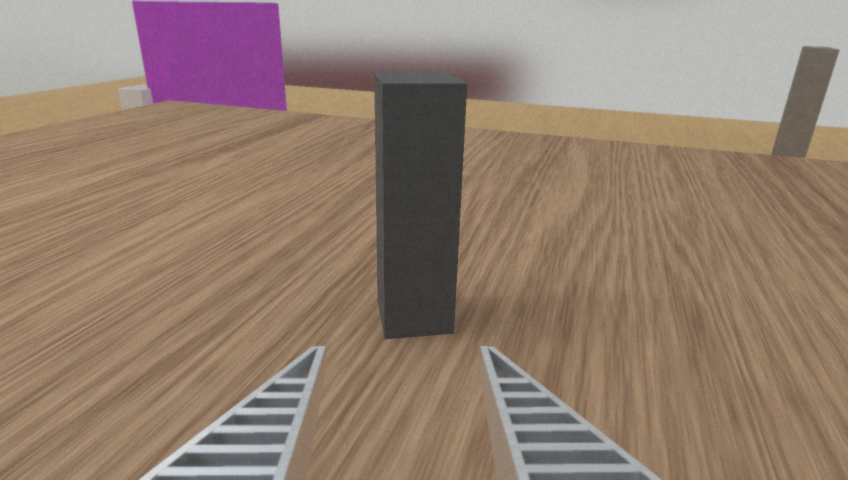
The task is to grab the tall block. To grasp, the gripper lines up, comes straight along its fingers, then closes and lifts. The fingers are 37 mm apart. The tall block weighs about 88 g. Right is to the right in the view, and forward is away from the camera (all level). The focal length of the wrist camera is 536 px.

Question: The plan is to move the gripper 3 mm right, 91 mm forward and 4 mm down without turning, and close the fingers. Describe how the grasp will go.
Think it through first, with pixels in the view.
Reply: Open fingertips: (372, 227) and (465, 228)
Their height above the table: 48 mm
Way in: clear.
The fingers overlap it by 8 mm from their tips.
Width at the pads: 30 mm
Once gripped, the pads press on it head-on.
Weight: about 88 g
Center of mass: (415, 208)
The pads can hold that.
Answer: It's held firmly, and lifts cleanly.

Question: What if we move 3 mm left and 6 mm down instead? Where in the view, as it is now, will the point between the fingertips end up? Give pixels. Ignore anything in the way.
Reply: (389, 376)

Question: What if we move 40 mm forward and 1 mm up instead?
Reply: (407, 273)
